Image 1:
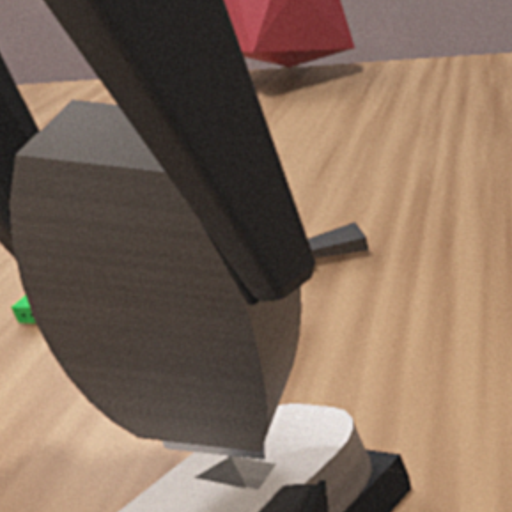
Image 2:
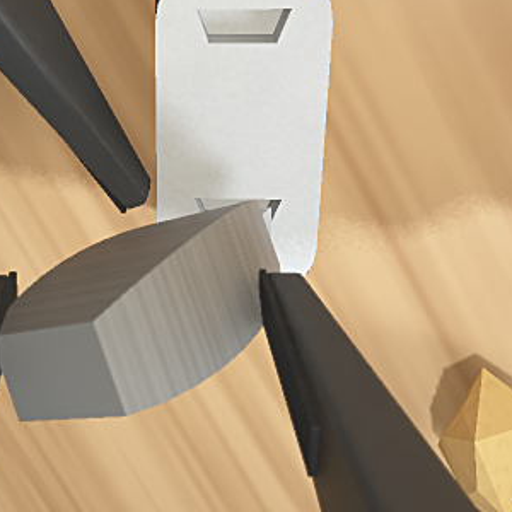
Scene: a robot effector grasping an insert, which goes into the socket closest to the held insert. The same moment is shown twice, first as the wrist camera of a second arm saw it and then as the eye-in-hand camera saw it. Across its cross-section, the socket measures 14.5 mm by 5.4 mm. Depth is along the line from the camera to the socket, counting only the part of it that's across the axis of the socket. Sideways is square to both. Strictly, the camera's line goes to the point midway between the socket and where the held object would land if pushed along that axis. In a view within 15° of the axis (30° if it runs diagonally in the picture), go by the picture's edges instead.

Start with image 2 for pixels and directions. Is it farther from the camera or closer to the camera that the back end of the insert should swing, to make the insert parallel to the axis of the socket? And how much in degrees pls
12° farther

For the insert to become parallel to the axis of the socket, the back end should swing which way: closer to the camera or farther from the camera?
farther

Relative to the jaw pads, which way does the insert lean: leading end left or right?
right

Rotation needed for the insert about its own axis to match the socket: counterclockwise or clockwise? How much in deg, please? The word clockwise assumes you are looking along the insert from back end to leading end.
24° clockwise

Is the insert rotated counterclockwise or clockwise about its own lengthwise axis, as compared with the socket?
counterclockwise
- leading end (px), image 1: (221, 440)
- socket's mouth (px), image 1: (238, 471)
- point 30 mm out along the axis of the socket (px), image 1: (138, 282)
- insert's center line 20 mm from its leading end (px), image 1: (191, 341)
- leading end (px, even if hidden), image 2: (239, 229)
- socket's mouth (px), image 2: (237, 213)
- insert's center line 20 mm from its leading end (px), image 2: (180, 275)
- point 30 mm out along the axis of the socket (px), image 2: (251, 322)
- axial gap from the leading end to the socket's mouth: 5.5 mm
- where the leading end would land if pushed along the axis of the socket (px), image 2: (237, 212)
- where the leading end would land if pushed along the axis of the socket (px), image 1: (238, 472)
